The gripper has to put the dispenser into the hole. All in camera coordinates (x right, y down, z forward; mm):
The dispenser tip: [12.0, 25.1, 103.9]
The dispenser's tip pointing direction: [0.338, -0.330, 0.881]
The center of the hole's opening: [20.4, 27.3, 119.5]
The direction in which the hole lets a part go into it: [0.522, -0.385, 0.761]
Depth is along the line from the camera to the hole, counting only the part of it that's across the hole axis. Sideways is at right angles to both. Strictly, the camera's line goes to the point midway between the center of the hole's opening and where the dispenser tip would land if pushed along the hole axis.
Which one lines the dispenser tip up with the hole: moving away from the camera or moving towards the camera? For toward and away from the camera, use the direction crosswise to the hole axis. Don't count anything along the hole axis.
Away

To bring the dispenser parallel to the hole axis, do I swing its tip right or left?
Right

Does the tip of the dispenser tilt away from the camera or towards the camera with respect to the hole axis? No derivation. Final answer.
Away
